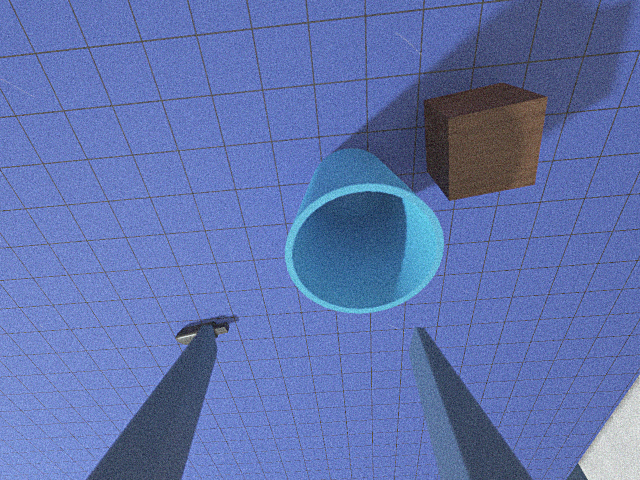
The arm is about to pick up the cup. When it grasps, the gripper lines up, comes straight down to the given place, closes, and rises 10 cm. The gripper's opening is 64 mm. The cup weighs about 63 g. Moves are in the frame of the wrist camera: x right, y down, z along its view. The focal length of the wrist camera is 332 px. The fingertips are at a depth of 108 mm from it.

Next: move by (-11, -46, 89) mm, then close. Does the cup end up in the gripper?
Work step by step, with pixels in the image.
Open fingertips: (243, 214) and (351, 216)
Their height above the table: 47 mm
Way in: clear.
The fingers overlap it by 39 mm from their tips.
Width at the pads: 9 mm
Once gripped, the pads press on it about 5° from head-on.
Weight: about 63 g
Center of mass: (355, 213), 35 mm horizontally from the middle of where it's gripped
The pads can hold that.
Answer: Yes
